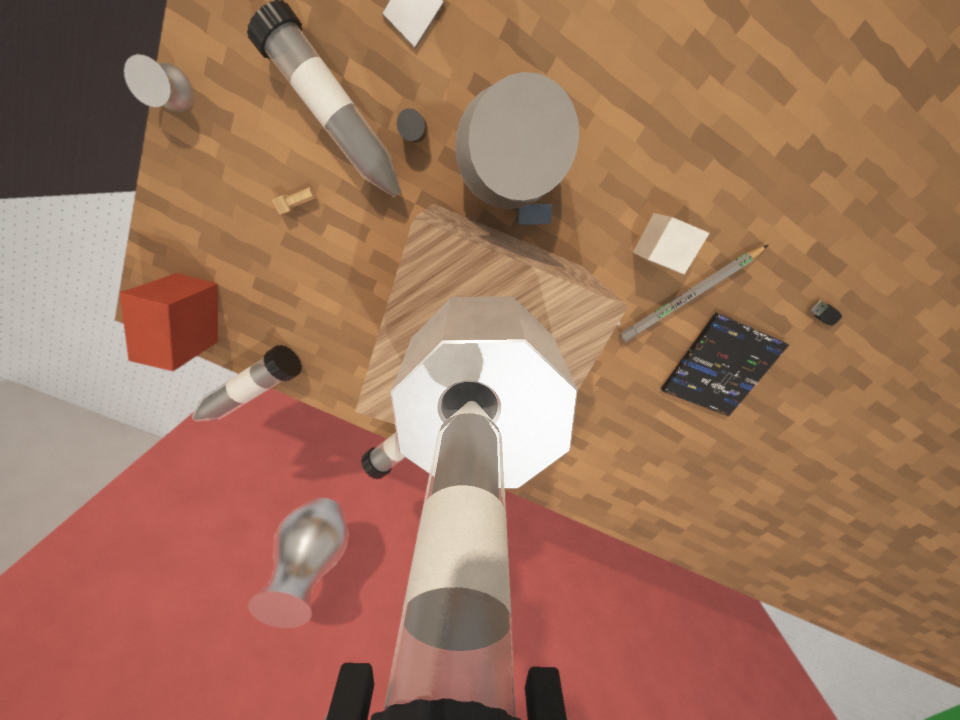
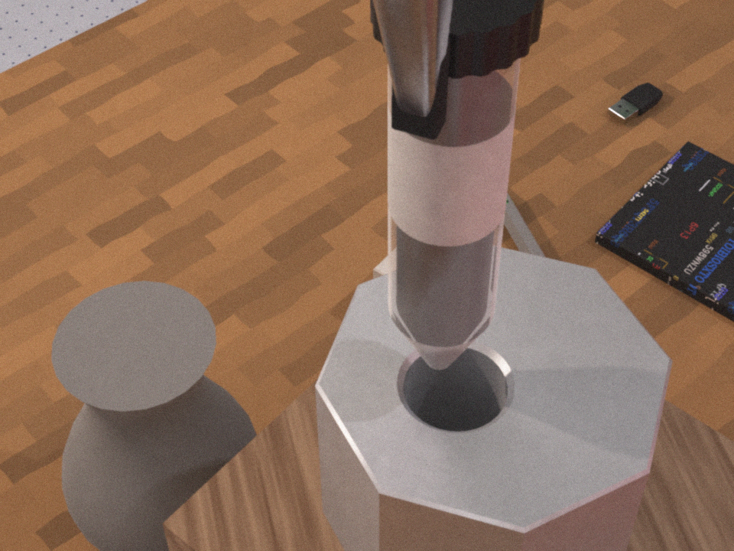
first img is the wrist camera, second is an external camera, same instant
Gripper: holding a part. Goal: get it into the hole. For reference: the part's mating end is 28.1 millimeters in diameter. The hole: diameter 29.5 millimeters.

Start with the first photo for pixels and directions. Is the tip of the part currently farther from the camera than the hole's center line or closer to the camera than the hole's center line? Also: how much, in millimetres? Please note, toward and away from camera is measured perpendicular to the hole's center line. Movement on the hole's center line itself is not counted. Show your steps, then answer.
The first photo: tip at [471, 407], hole at [469, 408]
The second photo: tip at [438, 359], hole at [455, 384]
Let g be the gap along the axis, d the offset away from the first photo's camera, and s the offset to the right in the first photo
s ≈ 1.2 mm
In the first photo it looks -0.6 mm out along the axis: 0.56 g + 0.83 d = -0.6
In the second photo it looks 6.4 mm out along the axis: 0.59 g - 0.2 d + 0.78 s = 6.4
Solving: g = 7.3 mm, d = -5.7 mm
Answer: 5.7 mm closer

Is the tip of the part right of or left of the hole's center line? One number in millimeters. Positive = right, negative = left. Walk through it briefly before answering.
Tip at [471, 407], hole at [469, 408]
Gap along the axis ≈ 7.3 mm
Pushed straight in, it lands at [472, 399]
Its miss has a component of 2.4 px right
Scale that way ≈ 1.96 px/mm
Offset = 2.4 / 1.96 = 1.2 mm
Answer: 1.2

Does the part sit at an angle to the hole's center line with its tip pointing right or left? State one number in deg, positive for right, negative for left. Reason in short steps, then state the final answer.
Tip at [471, 407]
50 mm back along its center line: [466, 483]
If it were straight, that would be at [470, 483]
The difference has a component of 4.1 px left
At about 2.7 px/mm, that's 4.1 / 2.7 = 1.5 mm
Its back end leans asin(1.5 / 50) = 2° that way, so its tip points right
Answer: 2
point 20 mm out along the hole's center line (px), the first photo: [468, 432]
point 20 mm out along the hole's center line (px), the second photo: [459, 340]
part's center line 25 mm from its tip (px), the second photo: [441, 304]
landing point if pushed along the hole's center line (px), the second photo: [437, 375]
